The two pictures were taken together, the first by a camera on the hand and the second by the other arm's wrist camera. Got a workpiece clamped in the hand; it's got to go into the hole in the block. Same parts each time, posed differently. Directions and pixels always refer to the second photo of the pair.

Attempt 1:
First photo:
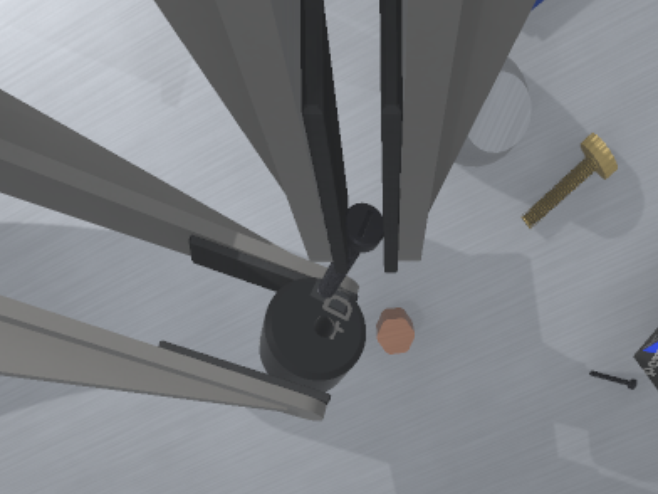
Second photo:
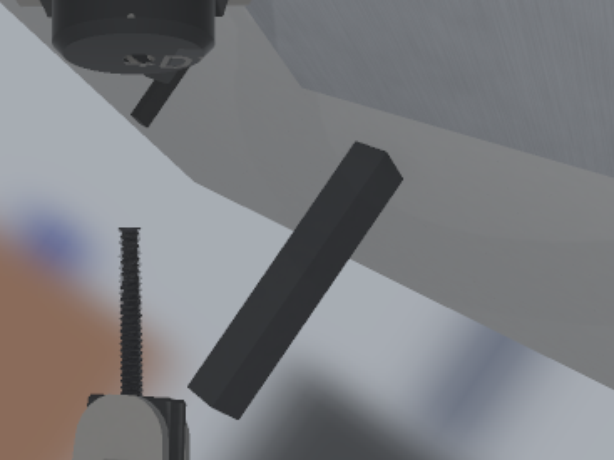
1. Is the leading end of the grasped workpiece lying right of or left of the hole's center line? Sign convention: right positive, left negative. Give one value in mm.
-1

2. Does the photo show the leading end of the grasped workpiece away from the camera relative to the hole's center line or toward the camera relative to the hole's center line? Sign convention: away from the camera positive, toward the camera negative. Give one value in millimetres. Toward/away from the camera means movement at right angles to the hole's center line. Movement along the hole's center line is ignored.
-3

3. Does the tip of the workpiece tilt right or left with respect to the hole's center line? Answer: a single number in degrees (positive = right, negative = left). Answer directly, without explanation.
-1

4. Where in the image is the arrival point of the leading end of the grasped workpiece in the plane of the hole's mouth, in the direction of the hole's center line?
(129, 52)

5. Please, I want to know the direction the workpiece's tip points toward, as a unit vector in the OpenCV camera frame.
[-0.01, -1.00, -0.05]

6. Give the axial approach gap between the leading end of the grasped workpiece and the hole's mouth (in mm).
22

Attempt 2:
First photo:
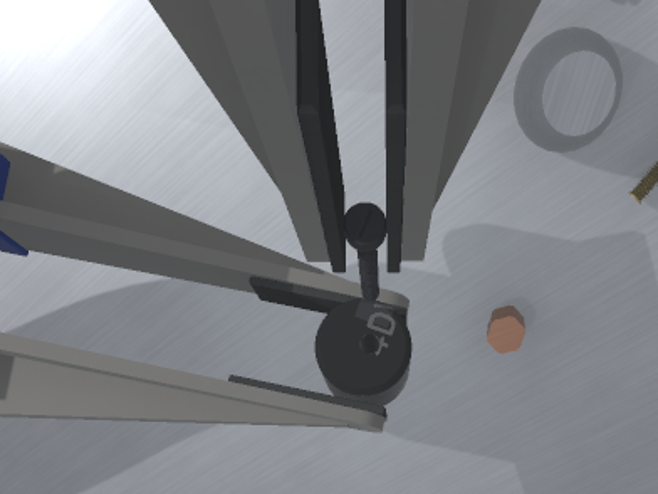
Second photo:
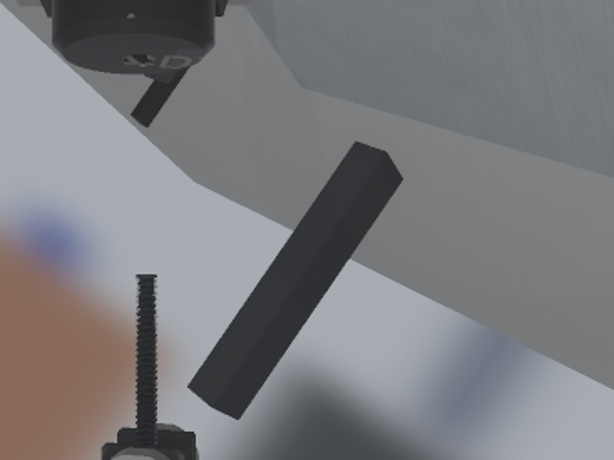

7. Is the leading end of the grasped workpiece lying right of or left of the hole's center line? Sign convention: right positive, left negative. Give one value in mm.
1

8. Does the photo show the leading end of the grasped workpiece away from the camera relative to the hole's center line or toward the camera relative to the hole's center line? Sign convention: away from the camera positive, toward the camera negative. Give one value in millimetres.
1

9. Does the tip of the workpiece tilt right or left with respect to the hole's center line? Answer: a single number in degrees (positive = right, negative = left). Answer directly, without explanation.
0

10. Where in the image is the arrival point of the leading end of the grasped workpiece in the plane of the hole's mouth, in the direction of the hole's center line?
(146, 60)

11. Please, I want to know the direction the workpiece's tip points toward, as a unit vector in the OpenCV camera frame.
[0.00, -1.00, -0.02]

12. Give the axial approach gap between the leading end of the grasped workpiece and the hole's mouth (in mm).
28

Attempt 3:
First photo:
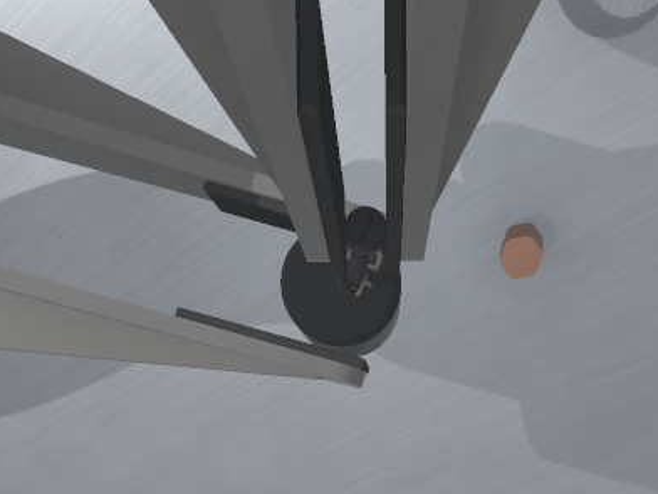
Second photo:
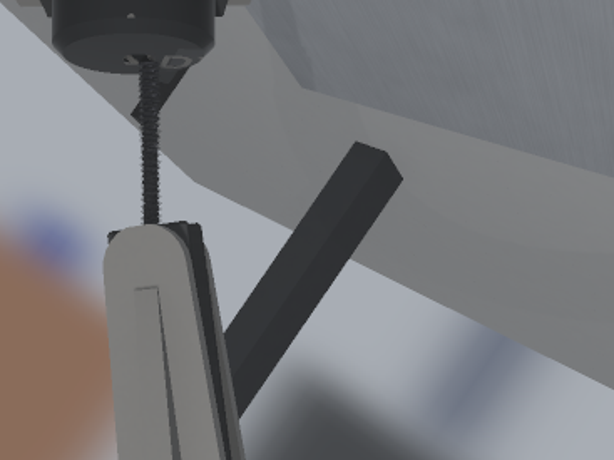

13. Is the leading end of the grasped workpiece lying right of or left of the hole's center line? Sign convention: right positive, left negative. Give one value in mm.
1

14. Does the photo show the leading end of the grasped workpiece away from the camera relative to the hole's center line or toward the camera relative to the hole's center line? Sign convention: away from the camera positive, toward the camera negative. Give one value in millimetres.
1

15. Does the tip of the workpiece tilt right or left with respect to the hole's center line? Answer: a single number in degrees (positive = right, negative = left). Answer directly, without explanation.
-1

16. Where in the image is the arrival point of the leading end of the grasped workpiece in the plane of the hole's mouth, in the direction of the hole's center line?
(148, 60)

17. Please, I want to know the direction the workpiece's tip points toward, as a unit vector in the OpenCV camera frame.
[-0.01, -0.99, -0.11]

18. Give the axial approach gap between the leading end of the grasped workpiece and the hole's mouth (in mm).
0

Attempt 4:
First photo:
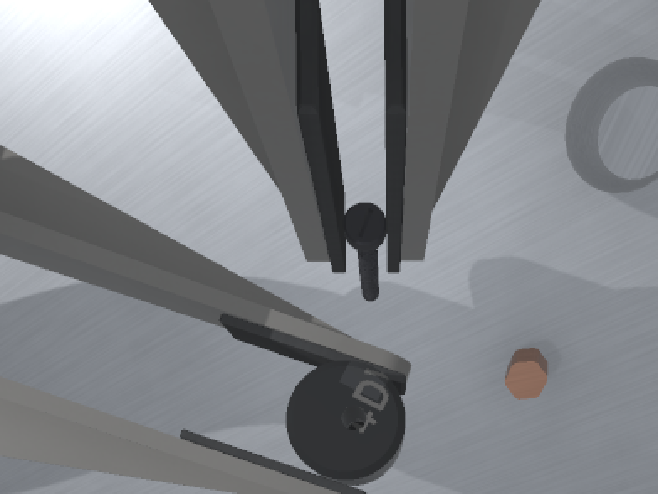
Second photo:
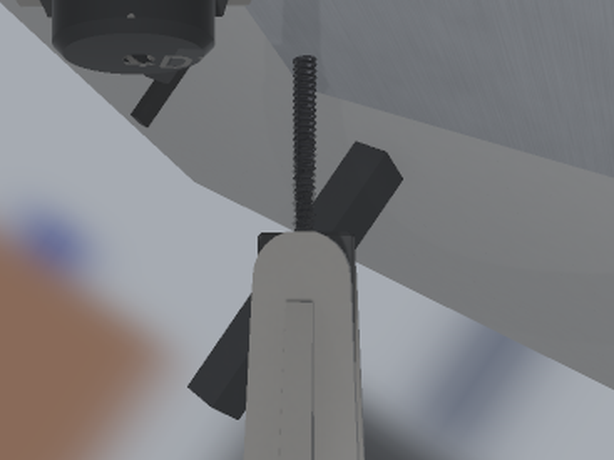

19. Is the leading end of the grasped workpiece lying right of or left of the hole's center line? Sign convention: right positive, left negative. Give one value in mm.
21

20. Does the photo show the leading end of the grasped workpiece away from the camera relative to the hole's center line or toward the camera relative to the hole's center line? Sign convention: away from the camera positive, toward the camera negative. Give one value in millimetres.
-2

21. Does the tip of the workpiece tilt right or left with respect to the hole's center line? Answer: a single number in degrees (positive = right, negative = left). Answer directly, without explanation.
0

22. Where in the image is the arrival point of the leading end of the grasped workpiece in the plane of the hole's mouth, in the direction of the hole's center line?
(304, 49)

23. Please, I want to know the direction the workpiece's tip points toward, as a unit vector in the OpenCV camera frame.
[0.00, -1.00, -0.02]

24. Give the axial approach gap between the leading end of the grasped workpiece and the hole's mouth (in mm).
1

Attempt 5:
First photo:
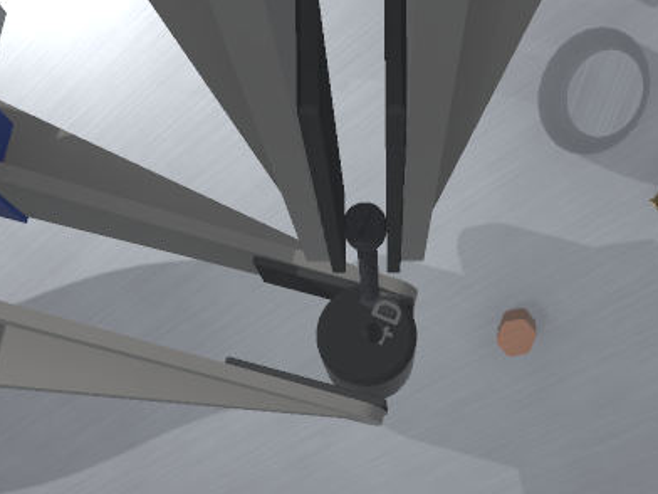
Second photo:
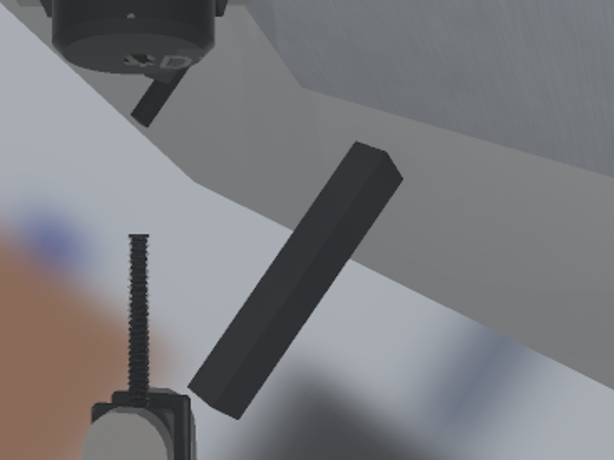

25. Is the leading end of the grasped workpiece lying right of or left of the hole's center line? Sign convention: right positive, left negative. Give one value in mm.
0

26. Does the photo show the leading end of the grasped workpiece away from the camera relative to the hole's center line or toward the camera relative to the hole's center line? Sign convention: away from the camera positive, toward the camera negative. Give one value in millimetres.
0

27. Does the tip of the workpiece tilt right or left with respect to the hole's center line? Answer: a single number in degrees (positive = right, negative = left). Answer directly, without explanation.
0

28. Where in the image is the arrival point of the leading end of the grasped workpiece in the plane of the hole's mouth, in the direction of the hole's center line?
(138, 59)

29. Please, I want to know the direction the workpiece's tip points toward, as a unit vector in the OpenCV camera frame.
[0.00, -1.00, -0.02]

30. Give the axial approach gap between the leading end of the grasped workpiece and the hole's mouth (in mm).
23
